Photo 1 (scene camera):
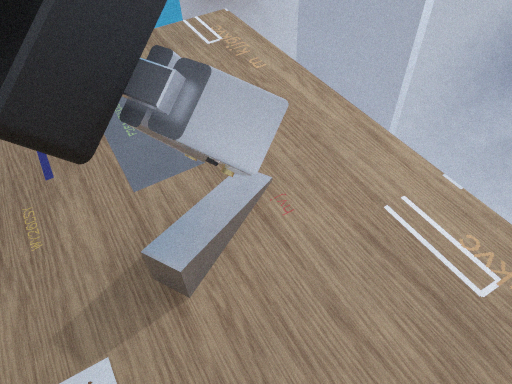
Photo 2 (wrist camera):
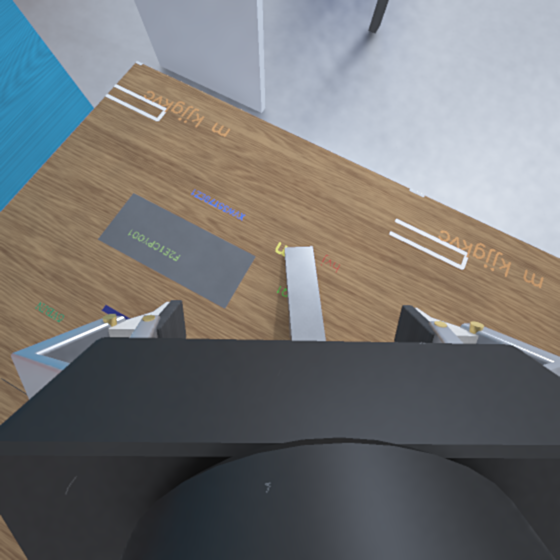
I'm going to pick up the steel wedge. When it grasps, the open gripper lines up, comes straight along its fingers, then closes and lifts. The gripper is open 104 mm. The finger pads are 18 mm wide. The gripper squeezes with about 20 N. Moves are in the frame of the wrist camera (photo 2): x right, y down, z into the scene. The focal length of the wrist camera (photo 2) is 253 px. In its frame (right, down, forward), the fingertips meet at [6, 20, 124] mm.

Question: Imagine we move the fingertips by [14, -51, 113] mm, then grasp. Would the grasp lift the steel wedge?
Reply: No.

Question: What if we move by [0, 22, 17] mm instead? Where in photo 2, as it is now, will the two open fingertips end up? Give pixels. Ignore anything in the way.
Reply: [196, 354] and [383, 357]

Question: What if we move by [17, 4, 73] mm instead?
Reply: [243, 309] and [376, 312]

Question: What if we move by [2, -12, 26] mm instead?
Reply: [204, 292] and [379, 296]

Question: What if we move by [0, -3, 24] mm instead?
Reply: [200, 306] and [378, 310]
